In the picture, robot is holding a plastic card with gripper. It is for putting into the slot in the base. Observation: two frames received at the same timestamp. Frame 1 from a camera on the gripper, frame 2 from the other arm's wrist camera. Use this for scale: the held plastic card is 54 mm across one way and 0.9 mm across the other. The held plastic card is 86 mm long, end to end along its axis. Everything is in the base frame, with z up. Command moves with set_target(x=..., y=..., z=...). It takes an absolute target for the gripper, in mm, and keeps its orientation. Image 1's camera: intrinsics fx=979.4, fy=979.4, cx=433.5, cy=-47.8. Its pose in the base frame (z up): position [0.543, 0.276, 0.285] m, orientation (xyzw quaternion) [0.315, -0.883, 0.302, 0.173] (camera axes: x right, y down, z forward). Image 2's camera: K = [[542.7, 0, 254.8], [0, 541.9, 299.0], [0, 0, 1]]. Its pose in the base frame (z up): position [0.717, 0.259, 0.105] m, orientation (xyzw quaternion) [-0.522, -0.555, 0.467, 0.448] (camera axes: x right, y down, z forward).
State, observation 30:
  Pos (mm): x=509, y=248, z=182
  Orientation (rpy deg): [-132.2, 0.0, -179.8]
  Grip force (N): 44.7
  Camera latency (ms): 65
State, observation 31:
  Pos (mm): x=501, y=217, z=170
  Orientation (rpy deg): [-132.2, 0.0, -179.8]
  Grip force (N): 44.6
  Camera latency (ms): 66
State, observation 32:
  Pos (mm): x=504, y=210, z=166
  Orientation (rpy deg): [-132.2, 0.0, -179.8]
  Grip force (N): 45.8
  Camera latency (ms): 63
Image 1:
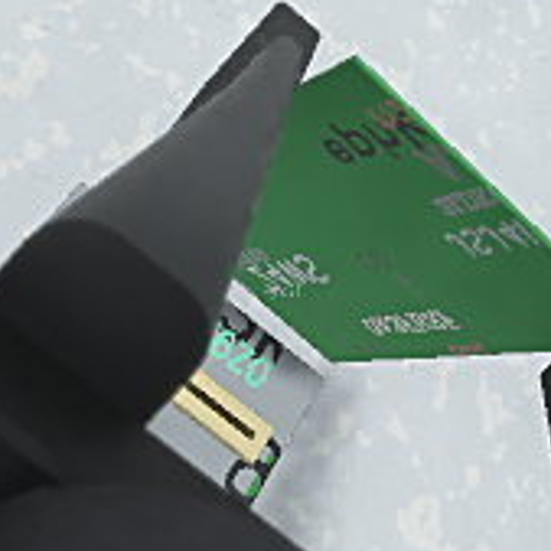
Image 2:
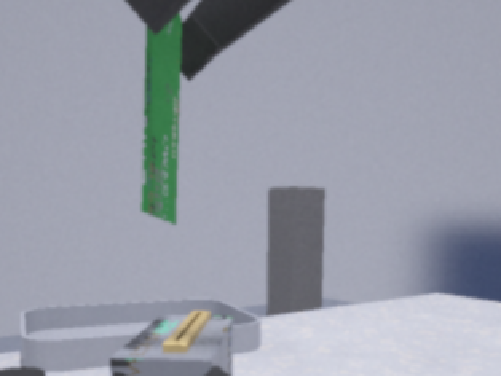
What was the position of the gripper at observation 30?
x=509, y=248, z=182
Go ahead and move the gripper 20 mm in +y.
set_target(x=504, y=230, z=166)
